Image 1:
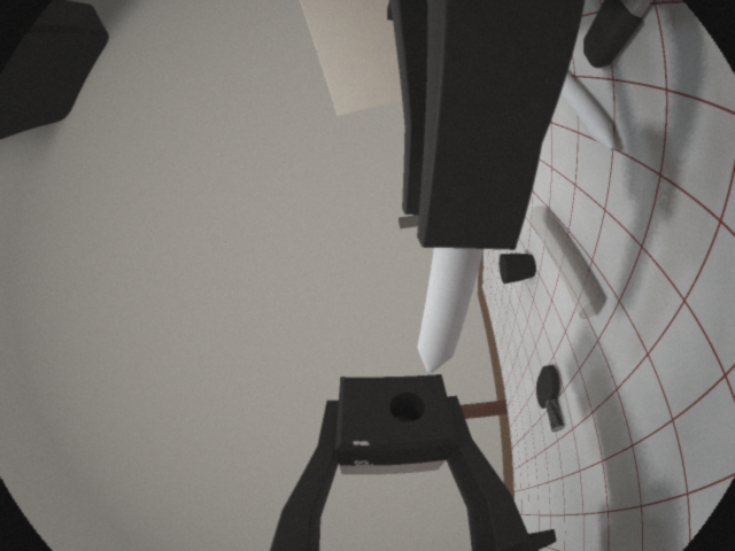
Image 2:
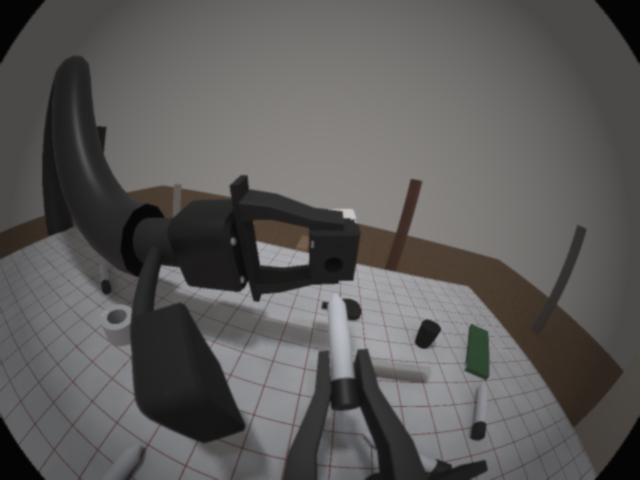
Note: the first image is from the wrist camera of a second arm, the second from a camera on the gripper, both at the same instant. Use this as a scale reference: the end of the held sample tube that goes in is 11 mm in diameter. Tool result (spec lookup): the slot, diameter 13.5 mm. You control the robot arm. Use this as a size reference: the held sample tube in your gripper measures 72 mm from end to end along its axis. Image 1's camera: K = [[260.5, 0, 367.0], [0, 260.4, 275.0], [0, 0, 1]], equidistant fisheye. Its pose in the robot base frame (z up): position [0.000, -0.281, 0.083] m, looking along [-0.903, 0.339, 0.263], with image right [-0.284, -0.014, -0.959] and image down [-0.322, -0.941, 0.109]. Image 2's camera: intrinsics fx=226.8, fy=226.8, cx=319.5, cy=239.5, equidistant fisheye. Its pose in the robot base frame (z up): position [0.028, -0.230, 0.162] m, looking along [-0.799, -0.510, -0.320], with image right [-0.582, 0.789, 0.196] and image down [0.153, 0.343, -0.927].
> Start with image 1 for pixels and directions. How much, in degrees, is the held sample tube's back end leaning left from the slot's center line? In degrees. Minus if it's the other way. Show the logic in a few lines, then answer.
Leading end at [430, 369]
30 mm back along its center line: [450, 290]
If it were straight, that would be at [450, 290]
The difference has a component of 0.0 px right
At about 4.03 px/mm, that's 0.0 / 4.03 = 0.0 mm
Its back end leans asin(0.0 / 30) = 0° that way
Answer: 0
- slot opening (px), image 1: [407, 406]
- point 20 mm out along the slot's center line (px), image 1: [414, 375]
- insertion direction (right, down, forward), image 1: [-0.01, 0.86, 0.51]
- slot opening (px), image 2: [333, 265]
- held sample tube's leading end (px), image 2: [335, 294]
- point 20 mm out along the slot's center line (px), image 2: [335, 285]
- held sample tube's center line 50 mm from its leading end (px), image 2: [342, 366]
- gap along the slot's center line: 23.4 mm
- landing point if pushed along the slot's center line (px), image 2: [332, 270]
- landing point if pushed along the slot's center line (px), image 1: [419, 406]
